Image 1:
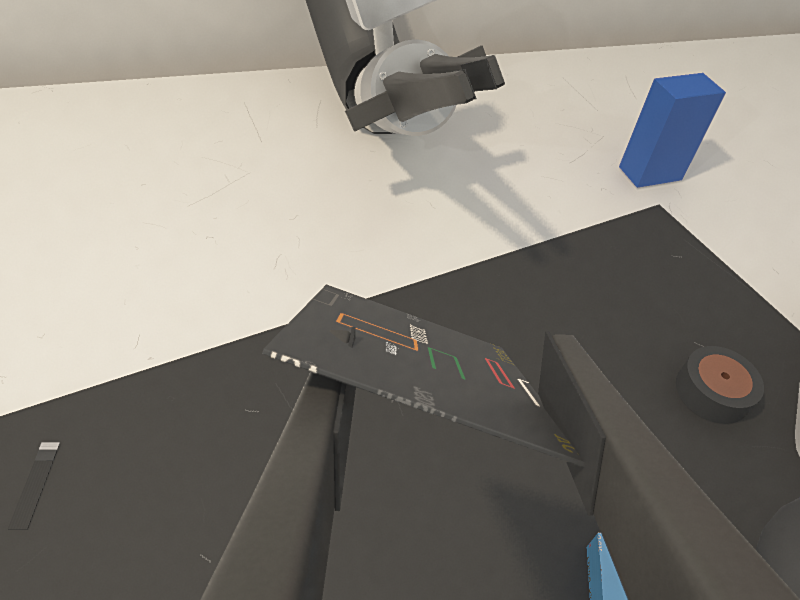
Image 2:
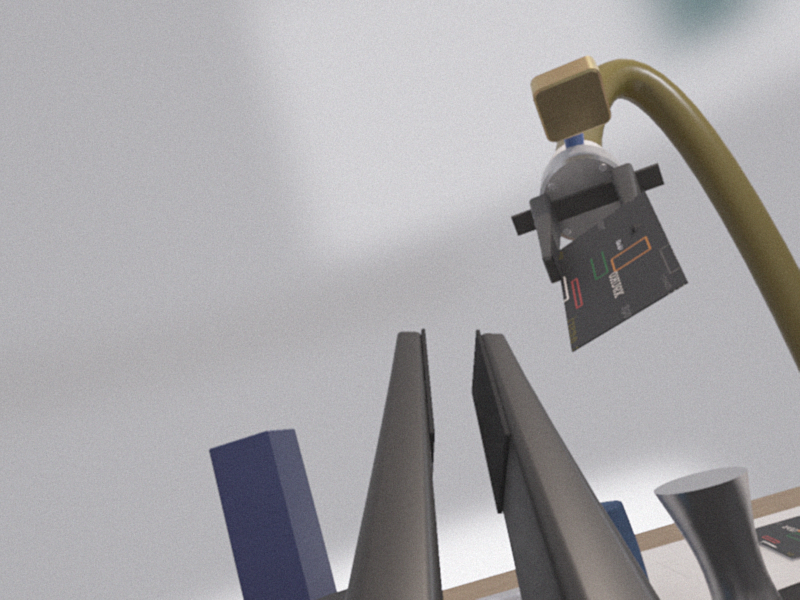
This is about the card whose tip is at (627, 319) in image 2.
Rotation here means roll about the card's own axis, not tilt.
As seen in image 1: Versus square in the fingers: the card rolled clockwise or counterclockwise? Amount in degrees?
19° clockwise
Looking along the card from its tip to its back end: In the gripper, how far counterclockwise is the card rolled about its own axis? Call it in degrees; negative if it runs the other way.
19
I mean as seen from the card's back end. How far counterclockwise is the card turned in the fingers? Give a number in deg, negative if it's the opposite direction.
-19
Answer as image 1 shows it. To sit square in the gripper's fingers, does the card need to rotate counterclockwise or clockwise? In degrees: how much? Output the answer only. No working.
19° counterclockwise
